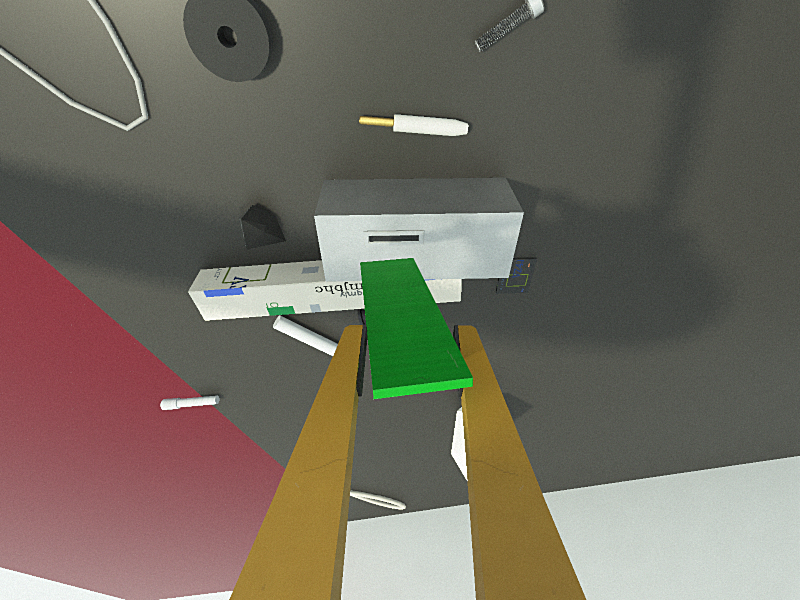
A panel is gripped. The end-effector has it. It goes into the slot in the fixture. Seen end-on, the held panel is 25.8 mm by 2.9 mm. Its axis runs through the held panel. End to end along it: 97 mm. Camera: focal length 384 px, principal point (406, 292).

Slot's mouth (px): (394, 239)
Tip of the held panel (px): (387, 262)
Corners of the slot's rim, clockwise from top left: (368, 236), (419, 235), (418, 241), (369, 242)
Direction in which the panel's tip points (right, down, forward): [-0.14, -0.40, 0.90]
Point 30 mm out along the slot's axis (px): (394, 274)
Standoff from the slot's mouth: 23.8 mm
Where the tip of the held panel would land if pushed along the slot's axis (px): (387, 235)
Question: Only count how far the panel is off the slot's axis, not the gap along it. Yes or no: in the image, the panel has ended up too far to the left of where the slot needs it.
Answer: Yes
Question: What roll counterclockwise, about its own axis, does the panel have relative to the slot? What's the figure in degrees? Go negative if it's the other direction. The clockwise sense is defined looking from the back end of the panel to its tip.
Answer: 1
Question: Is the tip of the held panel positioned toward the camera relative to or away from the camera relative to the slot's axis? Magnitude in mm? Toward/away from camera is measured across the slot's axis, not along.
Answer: Toward, 2.4 mm
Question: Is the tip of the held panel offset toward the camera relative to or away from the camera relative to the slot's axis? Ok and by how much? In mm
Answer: Toward, 2.4 mm
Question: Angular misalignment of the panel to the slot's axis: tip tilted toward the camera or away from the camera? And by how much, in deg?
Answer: Away, 18°
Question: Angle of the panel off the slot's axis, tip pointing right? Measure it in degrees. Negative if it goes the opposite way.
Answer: -6
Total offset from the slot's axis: 4.4 mm
